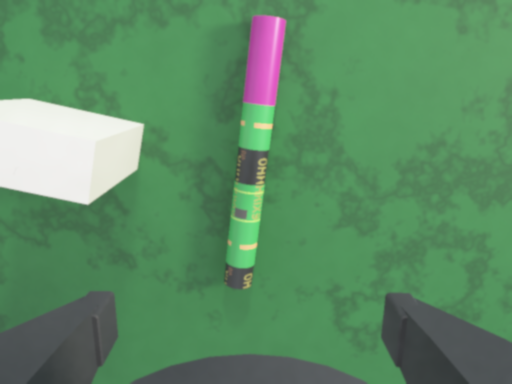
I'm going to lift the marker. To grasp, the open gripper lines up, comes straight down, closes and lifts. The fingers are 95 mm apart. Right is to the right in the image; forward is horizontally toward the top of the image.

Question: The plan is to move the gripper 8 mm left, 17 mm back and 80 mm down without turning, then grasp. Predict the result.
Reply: It's held firmly, and lifts cleanly.

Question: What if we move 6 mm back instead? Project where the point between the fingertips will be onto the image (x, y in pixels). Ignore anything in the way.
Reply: (250, 329)

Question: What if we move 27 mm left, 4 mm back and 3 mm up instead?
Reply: (174, 331)

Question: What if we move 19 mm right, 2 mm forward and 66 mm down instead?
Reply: (288, 239)

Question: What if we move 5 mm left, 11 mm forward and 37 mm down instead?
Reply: (238, 246)
